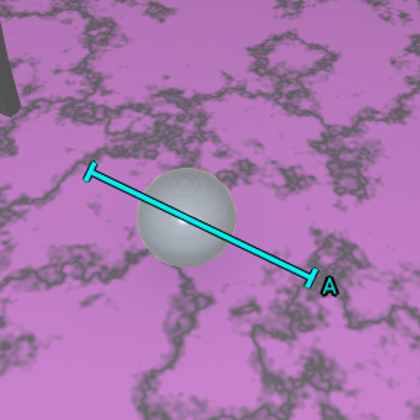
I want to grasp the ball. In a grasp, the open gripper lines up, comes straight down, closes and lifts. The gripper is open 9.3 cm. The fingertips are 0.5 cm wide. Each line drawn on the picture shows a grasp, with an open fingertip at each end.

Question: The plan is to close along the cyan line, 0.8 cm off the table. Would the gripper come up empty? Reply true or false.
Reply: false
